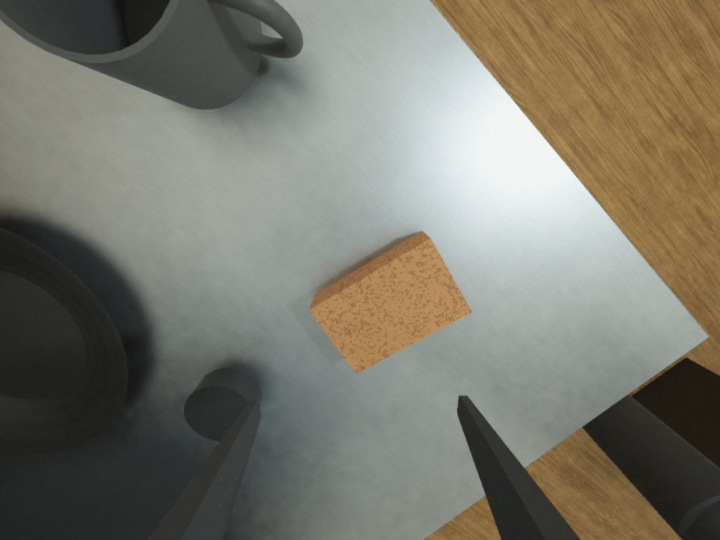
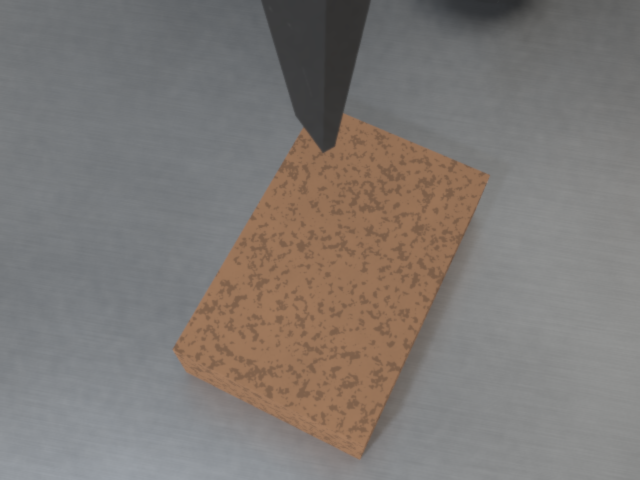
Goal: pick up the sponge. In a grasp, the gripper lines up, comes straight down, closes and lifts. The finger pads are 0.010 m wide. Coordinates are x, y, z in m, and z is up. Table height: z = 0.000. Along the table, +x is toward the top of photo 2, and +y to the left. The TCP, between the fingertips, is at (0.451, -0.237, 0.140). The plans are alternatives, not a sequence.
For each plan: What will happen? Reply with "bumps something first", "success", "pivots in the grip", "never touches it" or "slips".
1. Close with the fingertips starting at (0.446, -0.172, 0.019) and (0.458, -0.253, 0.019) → bumps something first
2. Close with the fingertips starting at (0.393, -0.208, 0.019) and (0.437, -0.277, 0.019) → bumps something first
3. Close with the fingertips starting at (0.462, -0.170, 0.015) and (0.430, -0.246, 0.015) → success
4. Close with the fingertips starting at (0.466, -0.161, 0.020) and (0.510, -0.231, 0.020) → slips
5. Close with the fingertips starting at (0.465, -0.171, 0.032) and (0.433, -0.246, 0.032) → never touches it
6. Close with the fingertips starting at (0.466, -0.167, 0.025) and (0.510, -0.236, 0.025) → slips
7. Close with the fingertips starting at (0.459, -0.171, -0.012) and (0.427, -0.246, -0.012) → bumps something first
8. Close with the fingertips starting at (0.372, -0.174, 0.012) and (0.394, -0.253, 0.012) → slips
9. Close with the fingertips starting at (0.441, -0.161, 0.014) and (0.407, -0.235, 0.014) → success
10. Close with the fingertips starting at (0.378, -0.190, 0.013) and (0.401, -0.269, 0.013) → slips
